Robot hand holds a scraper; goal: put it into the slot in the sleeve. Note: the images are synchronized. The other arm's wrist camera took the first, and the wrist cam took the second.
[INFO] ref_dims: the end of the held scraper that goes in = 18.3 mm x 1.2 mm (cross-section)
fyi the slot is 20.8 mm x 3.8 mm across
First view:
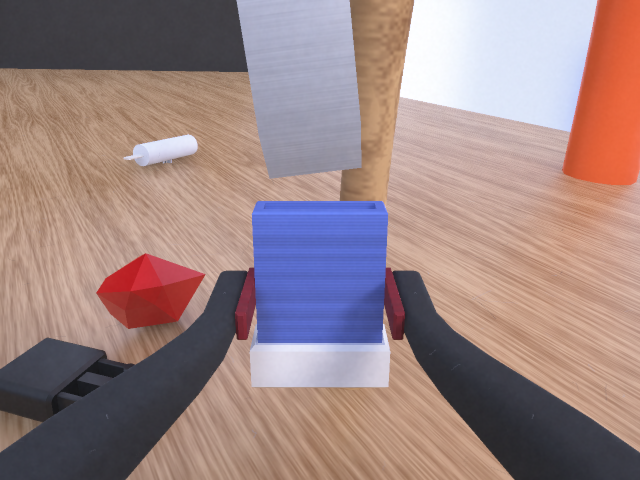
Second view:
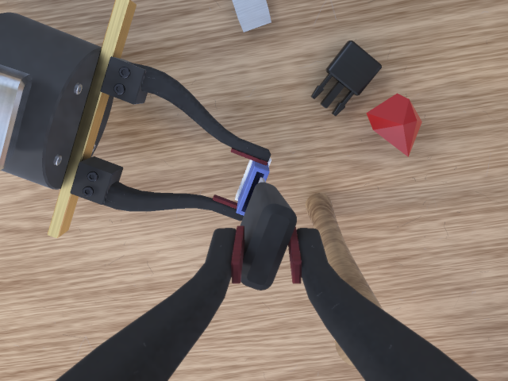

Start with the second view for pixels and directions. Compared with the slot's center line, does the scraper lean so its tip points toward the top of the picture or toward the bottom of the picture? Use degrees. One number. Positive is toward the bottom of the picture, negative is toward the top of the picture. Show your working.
Tip at [254, 194]
50 mm back along its center line: [259, 213]
If it were straight, that would be at [254, 229]
The difference has a component of 16.2 px toward the top of the picture
At about 2.76 px/mm, that's 16.2 / 2.76 = 5.9 mm
Its tail end leans asin(5.9 / 50) = 7° that way, so its tip points toward the bottom of the picture
Answer: 7

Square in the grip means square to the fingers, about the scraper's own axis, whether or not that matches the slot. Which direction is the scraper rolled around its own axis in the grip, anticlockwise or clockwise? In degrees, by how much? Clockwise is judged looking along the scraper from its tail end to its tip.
clockwise, 21 deg

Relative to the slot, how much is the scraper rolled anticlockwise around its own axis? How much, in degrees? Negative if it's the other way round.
0

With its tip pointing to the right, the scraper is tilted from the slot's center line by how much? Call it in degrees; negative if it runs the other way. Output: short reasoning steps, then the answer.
Tip at [254, 194]
50 mm back along its center line: [259, 213]
If it were straight, that would be at [254, 229]
The difference has a component of 4.6 px to the right
At about 2.89 px/mm, that's 4.6 / 2.89 = 1.6 mm
Its tail end leans asin(1.6 / 50) = 2° that way, so its tip points to the left
Answer: -2

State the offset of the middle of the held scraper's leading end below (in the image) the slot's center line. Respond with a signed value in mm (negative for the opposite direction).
-0.6

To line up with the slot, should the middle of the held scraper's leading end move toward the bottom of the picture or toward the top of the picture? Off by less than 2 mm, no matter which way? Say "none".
none

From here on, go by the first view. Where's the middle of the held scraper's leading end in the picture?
[315, 172]

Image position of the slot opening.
[320, 206]

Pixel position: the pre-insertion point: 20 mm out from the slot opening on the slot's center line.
[320, 95]

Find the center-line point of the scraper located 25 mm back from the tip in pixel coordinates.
[296, 27]

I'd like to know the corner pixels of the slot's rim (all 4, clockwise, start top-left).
[265, 203], [374, 203], [376, 209], [263, 209]

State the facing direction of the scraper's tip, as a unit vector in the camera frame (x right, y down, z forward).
[0.12, 0.92, 0.36]

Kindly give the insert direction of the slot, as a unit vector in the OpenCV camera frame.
[0.00, 0.94, 0.35]

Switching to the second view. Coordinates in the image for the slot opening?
[252, 192]

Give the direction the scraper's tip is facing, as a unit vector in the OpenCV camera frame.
[-0.03, -0.12, 0.99]

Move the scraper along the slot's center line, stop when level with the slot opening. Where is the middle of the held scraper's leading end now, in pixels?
[254, 191]

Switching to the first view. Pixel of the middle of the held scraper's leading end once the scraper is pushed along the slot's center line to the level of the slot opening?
[315, 205]

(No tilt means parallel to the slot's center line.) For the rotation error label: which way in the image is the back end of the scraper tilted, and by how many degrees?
Left, 7°
